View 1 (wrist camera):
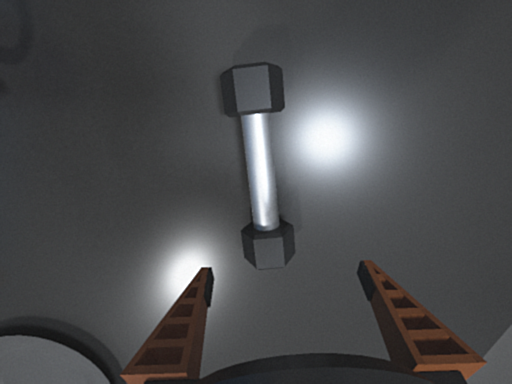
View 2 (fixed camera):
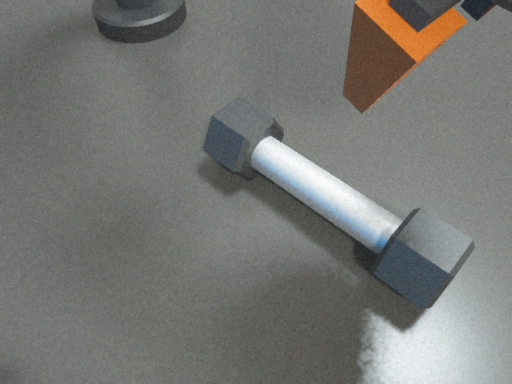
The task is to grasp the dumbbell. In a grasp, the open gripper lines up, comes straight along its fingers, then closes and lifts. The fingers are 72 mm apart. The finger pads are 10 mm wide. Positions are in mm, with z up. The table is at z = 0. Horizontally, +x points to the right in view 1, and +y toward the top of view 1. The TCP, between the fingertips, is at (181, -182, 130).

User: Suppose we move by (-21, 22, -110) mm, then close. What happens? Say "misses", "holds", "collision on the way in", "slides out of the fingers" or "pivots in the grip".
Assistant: holds

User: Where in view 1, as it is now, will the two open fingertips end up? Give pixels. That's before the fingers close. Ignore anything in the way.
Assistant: (209, 179) and (289, 175)

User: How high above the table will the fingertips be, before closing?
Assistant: 20 mm
